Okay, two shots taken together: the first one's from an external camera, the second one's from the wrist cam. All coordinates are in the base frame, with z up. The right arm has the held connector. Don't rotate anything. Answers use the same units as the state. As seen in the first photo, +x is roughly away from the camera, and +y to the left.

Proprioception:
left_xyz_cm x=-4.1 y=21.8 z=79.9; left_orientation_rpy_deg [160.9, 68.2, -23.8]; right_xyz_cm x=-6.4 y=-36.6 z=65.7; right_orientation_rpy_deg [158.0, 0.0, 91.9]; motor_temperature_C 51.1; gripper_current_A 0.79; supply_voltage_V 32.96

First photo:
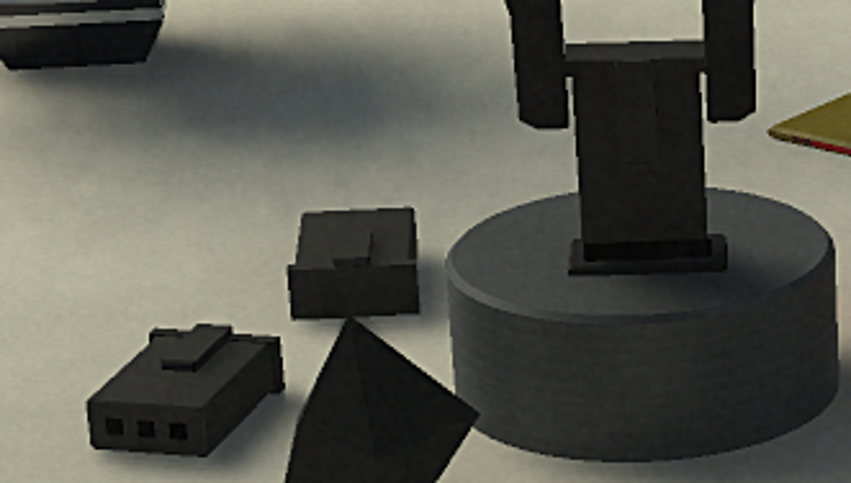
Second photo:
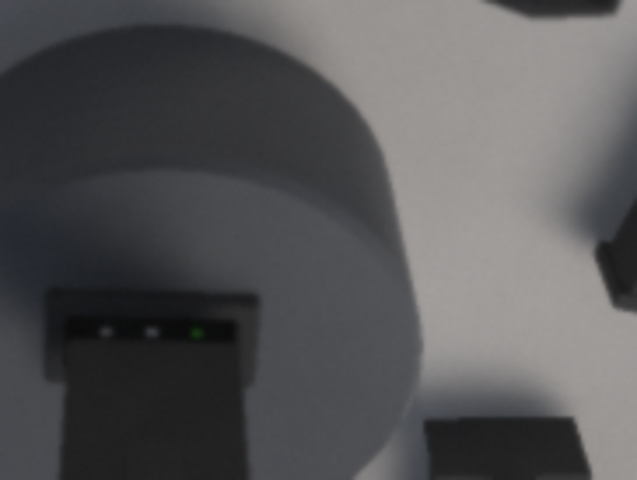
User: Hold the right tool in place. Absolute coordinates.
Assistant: x=-6.4 y=-36.6 z=65.7

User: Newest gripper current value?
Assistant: 0.79 A

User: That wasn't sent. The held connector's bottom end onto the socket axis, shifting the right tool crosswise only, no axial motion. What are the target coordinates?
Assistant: x=-6.4 y=-36.6 z=65.7
